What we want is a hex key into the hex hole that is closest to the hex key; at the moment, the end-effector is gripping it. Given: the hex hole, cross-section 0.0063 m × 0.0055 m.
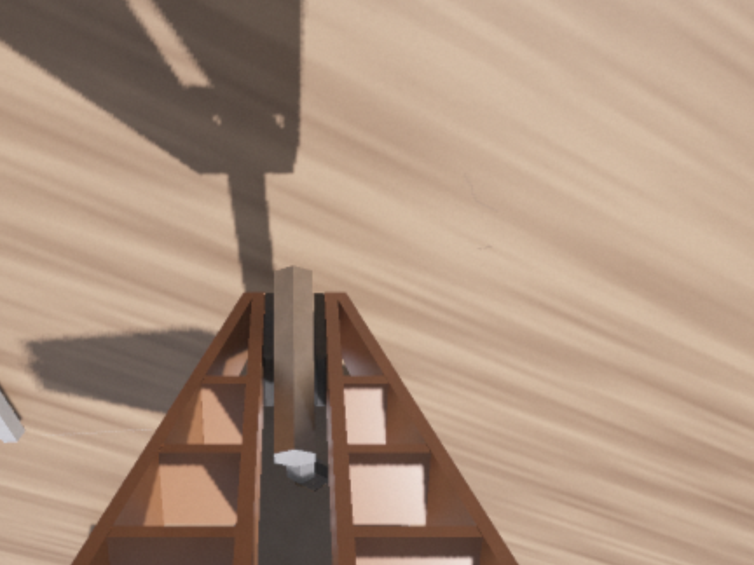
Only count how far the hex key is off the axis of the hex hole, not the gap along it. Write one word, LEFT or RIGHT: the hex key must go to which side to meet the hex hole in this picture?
RIGHT
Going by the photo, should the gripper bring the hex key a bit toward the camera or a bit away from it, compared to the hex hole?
A bit away from the camera, 2.1 mm.
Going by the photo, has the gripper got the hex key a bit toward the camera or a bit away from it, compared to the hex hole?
A bit toward the camera, 2.1 mm.
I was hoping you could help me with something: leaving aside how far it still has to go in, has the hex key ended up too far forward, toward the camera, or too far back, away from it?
forward
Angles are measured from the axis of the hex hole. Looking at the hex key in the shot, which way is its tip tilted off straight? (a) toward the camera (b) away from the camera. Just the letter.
b
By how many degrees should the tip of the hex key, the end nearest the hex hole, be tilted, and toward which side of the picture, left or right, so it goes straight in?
4.5° to the right
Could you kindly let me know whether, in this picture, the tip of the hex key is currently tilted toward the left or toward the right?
The tip is tilted toward the left.
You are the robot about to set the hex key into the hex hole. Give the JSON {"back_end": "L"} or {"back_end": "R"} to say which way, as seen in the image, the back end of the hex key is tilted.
{"back_end": "R"}
